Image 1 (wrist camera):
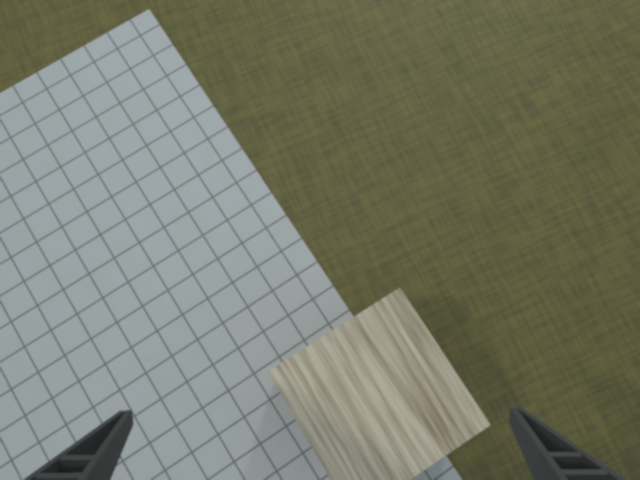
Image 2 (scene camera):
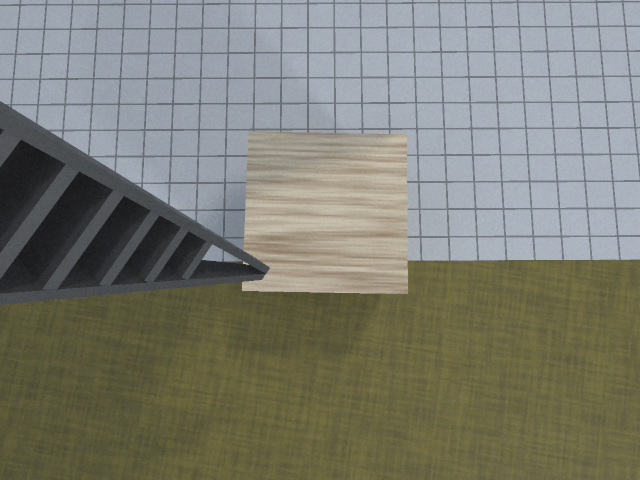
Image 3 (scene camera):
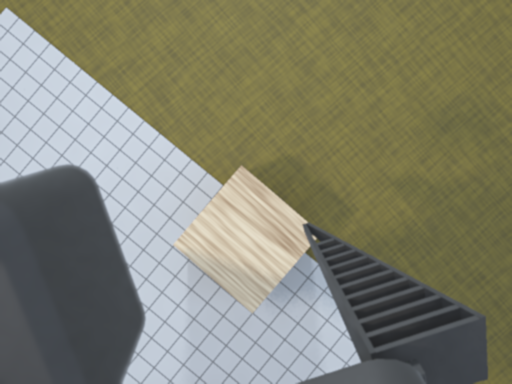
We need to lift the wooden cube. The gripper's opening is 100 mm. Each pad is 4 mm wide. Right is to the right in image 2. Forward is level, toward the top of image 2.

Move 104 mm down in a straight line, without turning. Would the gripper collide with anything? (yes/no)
yes
